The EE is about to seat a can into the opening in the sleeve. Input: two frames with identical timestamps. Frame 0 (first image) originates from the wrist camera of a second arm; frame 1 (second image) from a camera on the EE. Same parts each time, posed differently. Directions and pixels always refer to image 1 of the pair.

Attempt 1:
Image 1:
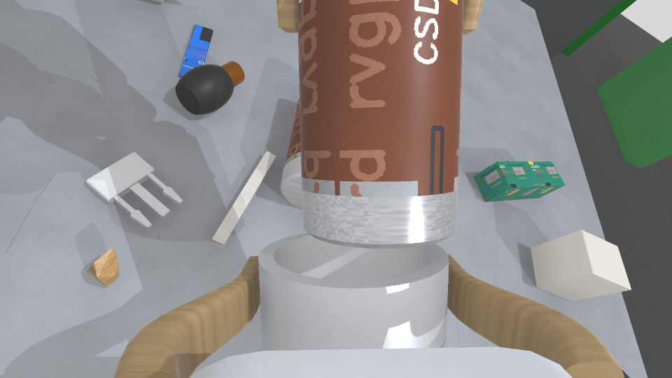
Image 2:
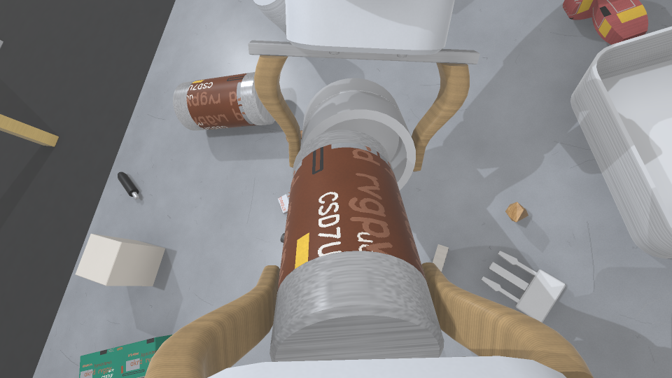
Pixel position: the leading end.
(377, 228)

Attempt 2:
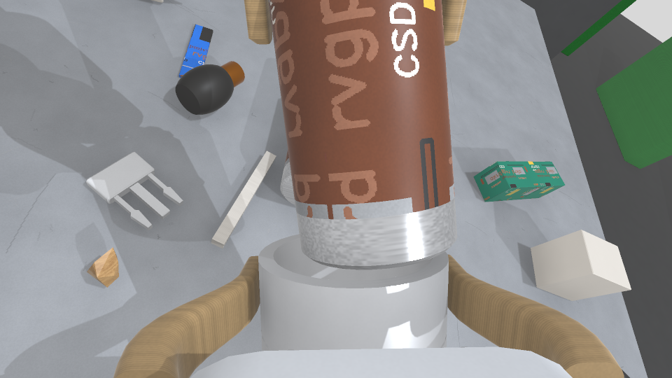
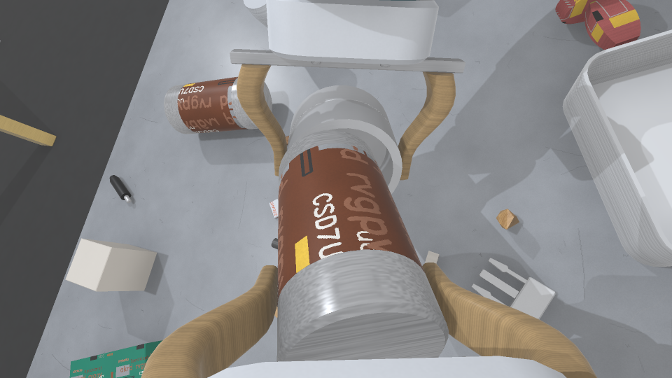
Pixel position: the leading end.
(377, 242)

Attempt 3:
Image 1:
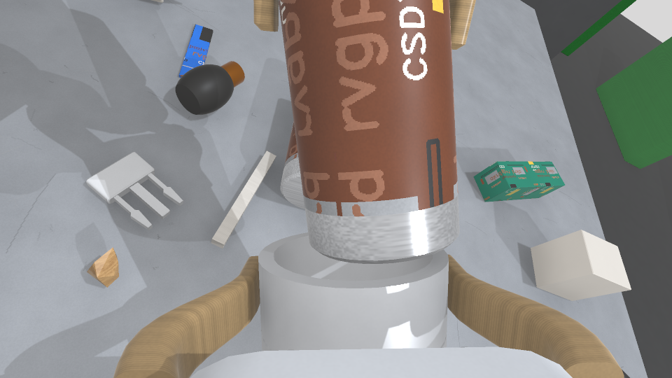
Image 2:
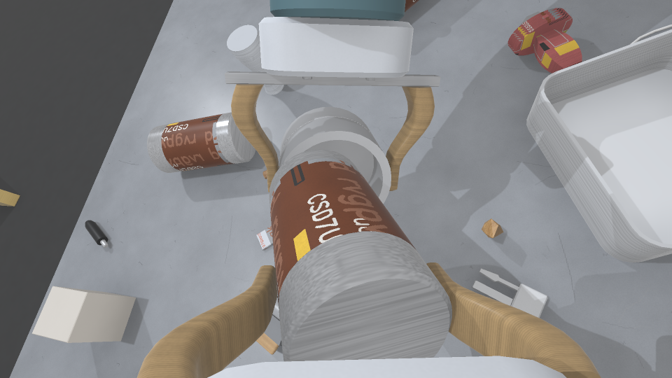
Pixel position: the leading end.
(382, 236)

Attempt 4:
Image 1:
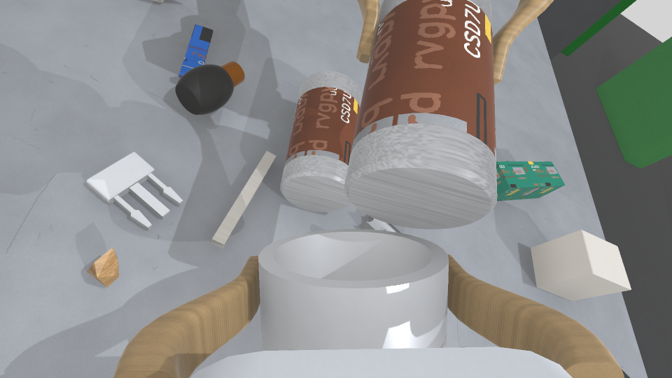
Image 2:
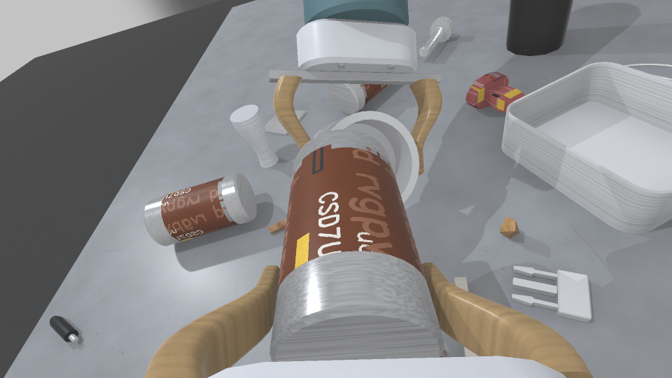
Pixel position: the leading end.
(415, 203)

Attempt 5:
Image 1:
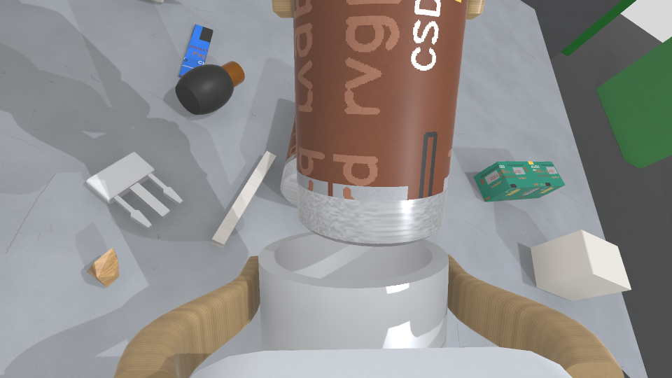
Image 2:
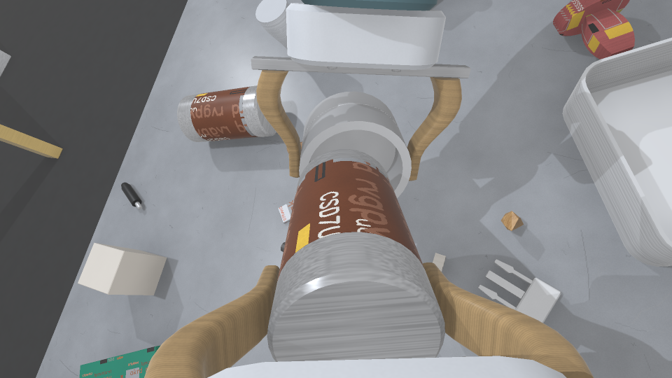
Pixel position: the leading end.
(369, 217)

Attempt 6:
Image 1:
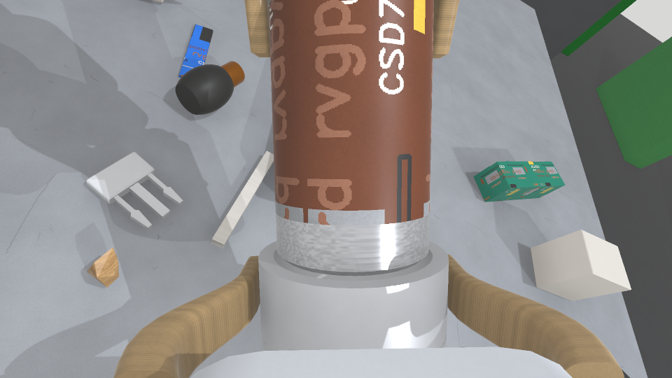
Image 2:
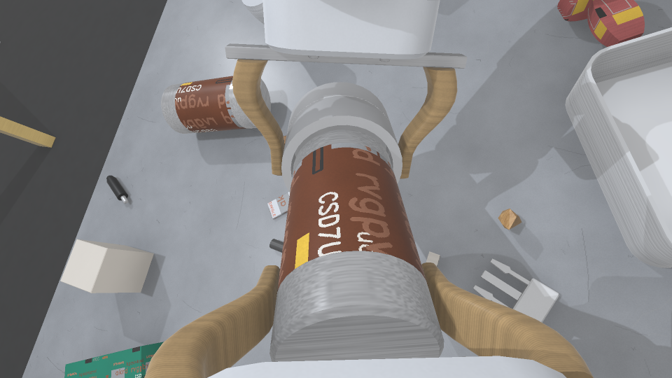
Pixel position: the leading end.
(352, 250)
